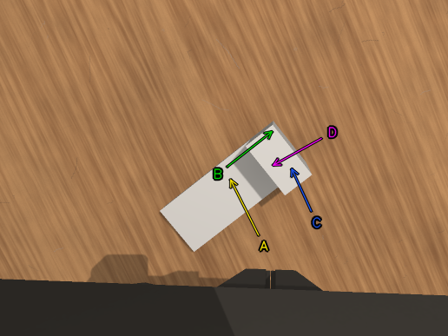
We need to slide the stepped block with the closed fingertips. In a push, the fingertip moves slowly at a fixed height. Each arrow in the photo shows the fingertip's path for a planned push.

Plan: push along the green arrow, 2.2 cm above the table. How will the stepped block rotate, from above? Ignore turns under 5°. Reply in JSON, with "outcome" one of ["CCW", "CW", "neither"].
{"outcome": "CW"}
